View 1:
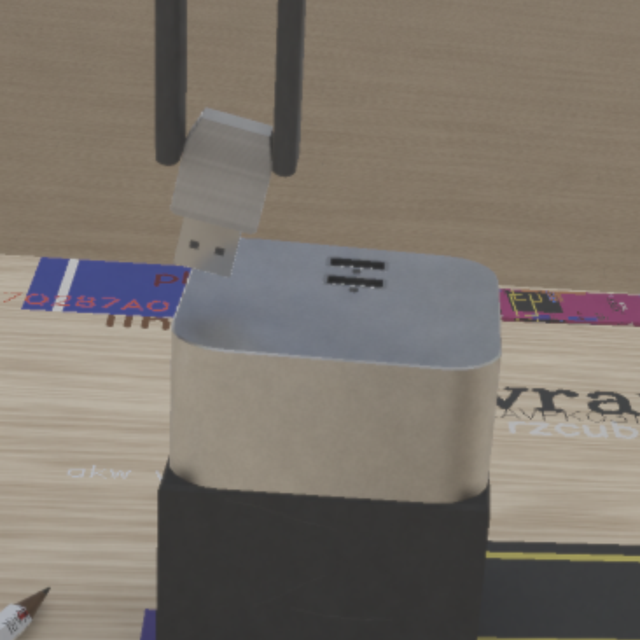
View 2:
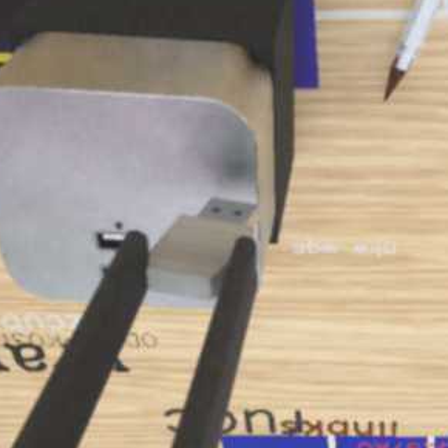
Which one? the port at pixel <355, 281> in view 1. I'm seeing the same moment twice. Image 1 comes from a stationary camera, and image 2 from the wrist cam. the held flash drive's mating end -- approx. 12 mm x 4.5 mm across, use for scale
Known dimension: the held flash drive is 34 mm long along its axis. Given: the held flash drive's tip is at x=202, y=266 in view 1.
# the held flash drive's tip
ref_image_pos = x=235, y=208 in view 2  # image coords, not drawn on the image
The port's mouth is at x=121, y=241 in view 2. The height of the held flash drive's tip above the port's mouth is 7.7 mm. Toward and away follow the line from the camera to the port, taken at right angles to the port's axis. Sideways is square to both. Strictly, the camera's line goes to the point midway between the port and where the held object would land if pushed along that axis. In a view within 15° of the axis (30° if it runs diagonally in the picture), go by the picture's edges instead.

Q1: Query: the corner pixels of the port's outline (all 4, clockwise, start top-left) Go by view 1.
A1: x=327, y=275, x=383, y=280, x=382, y=288, x=326, y=283
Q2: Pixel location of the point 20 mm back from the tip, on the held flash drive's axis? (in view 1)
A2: x=222, y=183
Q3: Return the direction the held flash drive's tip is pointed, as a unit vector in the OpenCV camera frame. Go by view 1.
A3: [-0.34, 0.82, 0.46]
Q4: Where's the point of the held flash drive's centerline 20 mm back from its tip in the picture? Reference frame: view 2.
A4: x=204, y=250
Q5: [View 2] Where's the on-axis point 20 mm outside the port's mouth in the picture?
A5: x=100, y=290
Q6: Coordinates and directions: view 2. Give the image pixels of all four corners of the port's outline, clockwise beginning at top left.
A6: x=96, y=232, x=144, y=235, x=146, y=251, x=99, y=248
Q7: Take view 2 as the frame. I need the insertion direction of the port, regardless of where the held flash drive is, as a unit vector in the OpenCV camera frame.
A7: [0.03, -0.62, 0.79]
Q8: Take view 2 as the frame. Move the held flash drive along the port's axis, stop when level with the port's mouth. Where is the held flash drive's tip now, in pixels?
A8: x=240, y=191
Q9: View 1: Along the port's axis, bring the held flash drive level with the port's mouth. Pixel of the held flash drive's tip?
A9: x=202, y=299
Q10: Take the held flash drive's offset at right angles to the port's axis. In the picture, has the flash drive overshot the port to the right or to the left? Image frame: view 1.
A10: It has overshot to the left.
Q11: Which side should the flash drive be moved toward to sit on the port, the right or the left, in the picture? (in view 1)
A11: right
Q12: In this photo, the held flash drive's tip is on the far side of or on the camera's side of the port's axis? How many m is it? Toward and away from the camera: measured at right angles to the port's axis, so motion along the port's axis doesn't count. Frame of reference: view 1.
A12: 0.015 m to the camera's side
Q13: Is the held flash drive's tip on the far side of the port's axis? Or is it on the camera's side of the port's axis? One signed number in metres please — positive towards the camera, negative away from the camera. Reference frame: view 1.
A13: +0.015
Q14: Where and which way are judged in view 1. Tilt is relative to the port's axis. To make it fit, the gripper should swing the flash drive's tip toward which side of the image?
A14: Right
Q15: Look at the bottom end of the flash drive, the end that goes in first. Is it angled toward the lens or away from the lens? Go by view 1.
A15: away
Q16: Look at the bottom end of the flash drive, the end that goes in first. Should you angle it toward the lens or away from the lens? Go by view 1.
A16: toward
